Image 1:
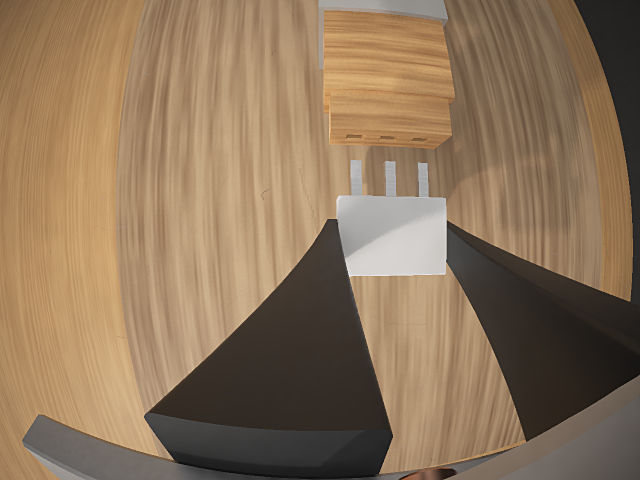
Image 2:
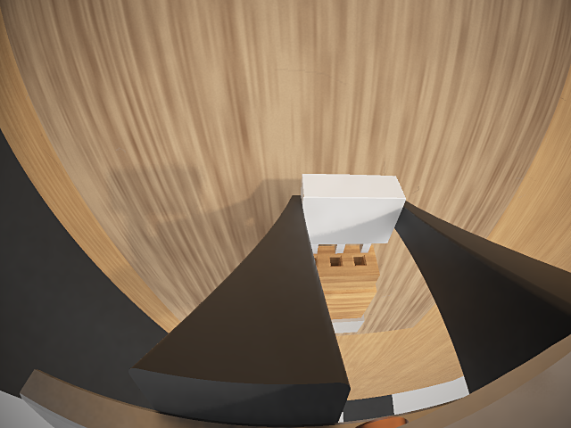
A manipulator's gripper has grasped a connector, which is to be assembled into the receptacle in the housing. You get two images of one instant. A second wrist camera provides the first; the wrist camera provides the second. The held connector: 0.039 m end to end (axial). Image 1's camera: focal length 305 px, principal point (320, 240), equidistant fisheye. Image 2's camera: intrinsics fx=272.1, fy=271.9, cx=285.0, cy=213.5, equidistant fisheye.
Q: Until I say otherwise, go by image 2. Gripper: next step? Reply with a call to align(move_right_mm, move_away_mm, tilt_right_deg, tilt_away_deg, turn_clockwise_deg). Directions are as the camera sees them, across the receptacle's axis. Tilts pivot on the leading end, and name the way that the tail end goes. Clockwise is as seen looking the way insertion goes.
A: align(-0.1, 0.0, 0, 0, 0)
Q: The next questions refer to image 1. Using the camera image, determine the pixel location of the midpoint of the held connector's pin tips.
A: (389, 162)
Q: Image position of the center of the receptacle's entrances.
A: (388, 139)
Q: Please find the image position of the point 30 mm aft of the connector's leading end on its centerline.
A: (390, 247)
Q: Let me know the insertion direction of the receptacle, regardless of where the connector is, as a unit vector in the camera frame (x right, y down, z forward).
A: [0.00, -1.00, -0.02]
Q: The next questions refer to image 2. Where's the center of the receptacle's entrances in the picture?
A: (335, 260)
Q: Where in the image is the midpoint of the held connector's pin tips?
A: (338, 250)
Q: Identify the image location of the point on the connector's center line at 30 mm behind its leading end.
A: (349, 203)
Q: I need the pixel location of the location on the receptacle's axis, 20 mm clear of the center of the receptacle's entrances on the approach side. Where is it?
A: (342, 234)
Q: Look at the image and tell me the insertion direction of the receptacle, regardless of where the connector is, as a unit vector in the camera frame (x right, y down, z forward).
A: [0.00, 0.69, 0.72]
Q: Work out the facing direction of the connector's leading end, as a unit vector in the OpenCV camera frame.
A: [0.00, 0.69, 0.72]
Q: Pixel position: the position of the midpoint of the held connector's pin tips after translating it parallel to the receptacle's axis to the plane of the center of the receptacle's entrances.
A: (335, 260)
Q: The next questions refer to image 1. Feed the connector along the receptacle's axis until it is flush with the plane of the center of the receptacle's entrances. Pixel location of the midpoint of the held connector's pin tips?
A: (388, 138)
